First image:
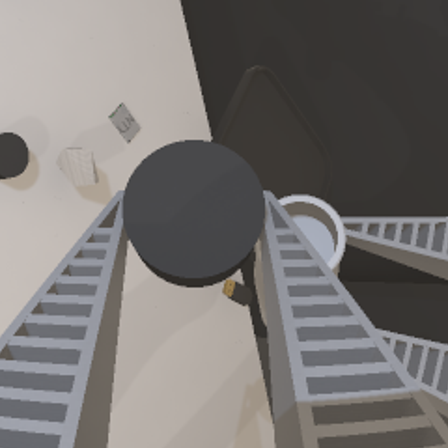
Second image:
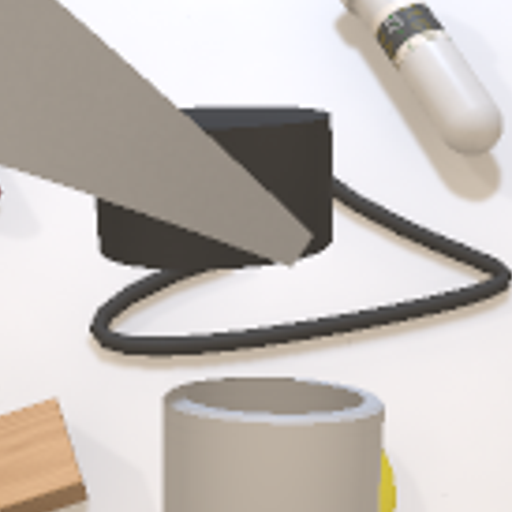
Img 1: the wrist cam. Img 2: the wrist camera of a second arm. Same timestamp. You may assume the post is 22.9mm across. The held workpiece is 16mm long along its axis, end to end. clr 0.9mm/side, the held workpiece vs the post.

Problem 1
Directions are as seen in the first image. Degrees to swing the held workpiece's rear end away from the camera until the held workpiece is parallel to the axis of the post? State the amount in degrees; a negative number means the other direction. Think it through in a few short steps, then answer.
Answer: Leading end at (194, 225)
10 mm back along its center line: (193, 213)
If it were straight, that would be at (187, 209)
The difference has a component of 5.3 px nearer to the camera
At about 4.51 px/mm, that's 5.3 / 4.51 = 1.2 mm
Its rear end leans asin(1.2 / 10) = 7° that way, so its leading end points further from the camera
=> 7
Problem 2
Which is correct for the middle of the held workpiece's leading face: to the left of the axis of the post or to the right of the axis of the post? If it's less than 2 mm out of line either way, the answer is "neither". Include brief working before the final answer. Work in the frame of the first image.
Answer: Leading end at (194, 225), post at (300, 237)
Gap along the axis ≈ 14.4 mm
Pushed straight on, it lands at (203, 243)
Its miss has a component of 96.9 px to the left
Scale that way ≈ 4.07 px/mm
Offset = 96.9 / 4.07 = 23.8 mm
=> left
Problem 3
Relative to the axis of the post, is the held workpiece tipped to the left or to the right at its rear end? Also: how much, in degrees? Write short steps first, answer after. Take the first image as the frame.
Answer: Leading end at (194, 225)
10 mm back along its center line: (193, 213)
If it were straight, that would be at (187, 209)
The difference has a component of 6.1 px to the right
At about 4.83 px/mm, that's 6.1 / 4.83 = 1.3 mm
Its rear end leans asin(1.3 / 10) = 7° that way, so its leading end points to the left
=> 7 deg right
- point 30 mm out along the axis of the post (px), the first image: (304, 190)
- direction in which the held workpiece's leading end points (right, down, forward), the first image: [0.02, 0.33, 0.94]
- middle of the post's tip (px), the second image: (274, 395)
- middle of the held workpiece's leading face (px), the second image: (215, 243)
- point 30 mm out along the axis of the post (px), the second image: (283, 103)
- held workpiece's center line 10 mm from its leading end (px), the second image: (212, 163)
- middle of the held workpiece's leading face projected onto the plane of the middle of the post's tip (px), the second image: (213, 359)
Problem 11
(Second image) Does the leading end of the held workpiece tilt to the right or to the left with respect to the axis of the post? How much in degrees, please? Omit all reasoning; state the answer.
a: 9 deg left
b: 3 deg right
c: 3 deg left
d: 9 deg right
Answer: b
